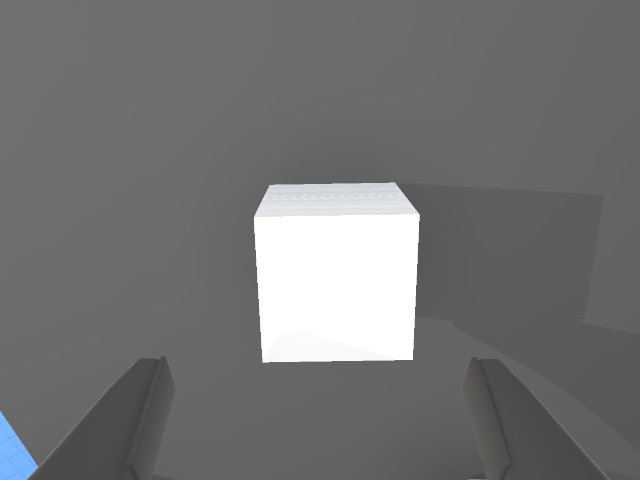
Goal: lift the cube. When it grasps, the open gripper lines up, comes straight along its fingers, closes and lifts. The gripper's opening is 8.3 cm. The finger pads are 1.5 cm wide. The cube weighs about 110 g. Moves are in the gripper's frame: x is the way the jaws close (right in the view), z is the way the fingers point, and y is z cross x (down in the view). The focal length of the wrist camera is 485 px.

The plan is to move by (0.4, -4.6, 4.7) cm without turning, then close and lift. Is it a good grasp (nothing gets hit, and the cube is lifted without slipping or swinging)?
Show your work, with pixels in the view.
Open fingertips: (195, 147) and (472, 148)
Their height above the table: 4.1 cm
Way in: clear.
Between the pads: nothing. They close 0.7 cm to the side of it.
Answer: No.
